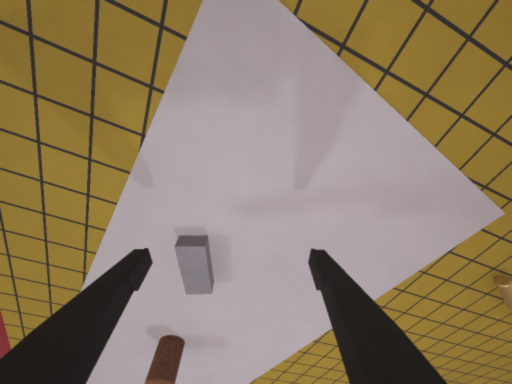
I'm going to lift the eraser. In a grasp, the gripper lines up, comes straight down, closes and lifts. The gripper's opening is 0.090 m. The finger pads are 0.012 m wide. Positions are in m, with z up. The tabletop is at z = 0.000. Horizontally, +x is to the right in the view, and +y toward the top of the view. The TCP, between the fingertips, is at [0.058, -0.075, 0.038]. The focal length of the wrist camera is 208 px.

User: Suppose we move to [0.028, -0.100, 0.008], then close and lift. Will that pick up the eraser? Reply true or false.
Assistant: true
